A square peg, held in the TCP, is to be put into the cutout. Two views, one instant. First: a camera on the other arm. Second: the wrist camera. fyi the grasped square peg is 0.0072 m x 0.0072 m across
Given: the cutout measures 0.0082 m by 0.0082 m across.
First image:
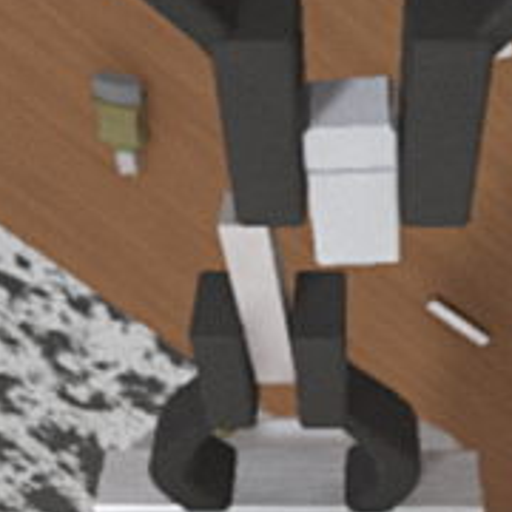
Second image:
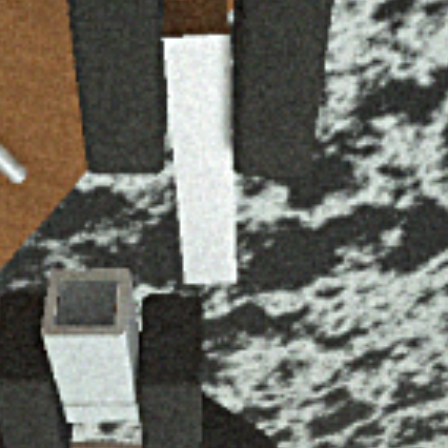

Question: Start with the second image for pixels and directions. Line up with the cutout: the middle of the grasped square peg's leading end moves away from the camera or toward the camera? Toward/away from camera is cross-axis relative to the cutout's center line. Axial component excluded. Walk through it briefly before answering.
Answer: The second image: tip at [209, 263], cutout at [86, 301]
The first image: tip at [245, 208], cutout at [358, 232]
Let g be the gap along the axis, d the offset away from the second image's camera, and s the offset to the right in the second image
s ≈ 17.9 mm
In the second image it looks 1.4 mm out along the axis: 0.62 g + 0.78 d - 0.09 s = 1.4
In the first image it looks -4.9 mm out along the axis: 0.68 g - 0.72 d - 0.15 s = -4.9
Solving: g = 0.5 mm, d = 3.5 mm
Answer: toward

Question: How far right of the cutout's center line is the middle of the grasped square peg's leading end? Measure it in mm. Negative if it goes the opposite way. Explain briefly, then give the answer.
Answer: Tip at [209, 263], cutout at [86, 301]
Gap along the axis ≈ 0.3 mm
Pushed straight in, it lands at [209, 264]
Its miss has a component of 126.4 px right
Scale that way ≈ 7.05 px/mm
Offset = 126.4 / 7.05 = 17.9 mm
Answer: 17.9

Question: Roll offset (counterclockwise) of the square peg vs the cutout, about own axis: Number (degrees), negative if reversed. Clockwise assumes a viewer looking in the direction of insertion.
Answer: 3
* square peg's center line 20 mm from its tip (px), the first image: [262, 290]
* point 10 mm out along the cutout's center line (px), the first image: [361, 276]
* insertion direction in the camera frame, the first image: [-0.05, -0.66, -0.75]
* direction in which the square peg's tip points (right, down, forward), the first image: [-0.05, -0.66, -0.75]
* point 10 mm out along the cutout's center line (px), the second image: [76, 255]
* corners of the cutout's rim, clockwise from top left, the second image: [61, 278], [118, 277], [113, 325], [54, 326]
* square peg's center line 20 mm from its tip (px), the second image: [203, 164]
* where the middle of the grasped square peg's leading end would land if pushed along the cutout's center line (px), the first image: [245, 206]
